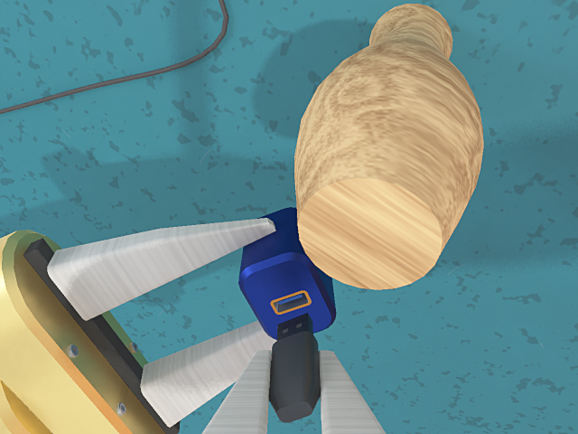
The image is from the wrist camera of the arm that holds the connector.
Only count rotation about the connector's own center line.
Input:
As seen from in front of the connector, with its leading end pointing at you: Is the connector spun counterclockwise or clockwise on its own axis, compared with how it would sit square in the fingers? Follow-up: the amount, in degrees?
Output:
26° clockwise
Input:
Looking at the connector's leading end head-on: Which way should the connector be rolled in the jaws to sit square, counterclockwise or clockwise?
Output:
counterclockwise
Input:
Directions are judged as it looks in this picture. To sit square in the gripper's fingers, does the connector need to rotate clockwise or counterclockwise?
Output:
clockwise
